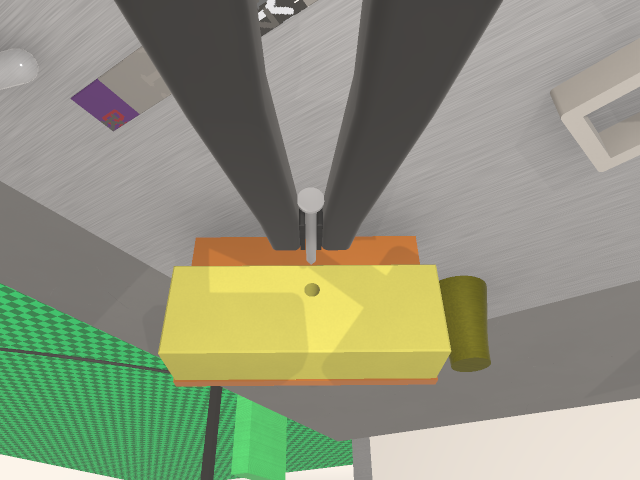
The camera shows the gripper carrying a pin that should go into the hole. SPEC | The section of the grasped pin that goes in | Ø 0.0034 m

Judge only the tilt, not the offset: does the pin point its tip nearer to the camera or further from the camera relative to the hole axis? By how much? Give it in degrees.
12 degrees further
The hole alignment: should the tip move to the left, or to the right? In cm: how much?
0.02 cm right
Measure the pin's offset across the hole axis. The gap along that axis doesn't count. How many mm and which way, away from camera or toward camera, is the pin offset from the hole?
4.3 mm away from the camera.
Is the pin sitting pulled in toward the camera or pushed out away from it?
Pushed out away from the camera, 4.3 mm.
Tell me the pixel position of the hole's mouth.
(312, 289)
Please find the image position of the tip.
(311, 263)
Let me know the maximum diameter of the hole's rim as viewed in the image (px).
16
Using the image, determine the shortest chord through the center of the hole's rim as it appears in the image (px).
14
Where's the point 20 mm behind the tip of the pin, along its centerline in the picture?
(311, 242)
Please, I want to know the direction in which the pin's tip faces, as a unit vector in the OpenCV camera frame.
[0.00, 0.39, 0.92]
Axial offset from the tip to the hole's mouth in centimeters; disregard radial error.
1.15 cm
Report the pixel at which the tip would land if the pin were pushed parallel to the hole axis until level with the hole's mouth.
(311, 280)
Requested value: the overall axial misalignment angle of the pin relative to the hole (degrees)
12
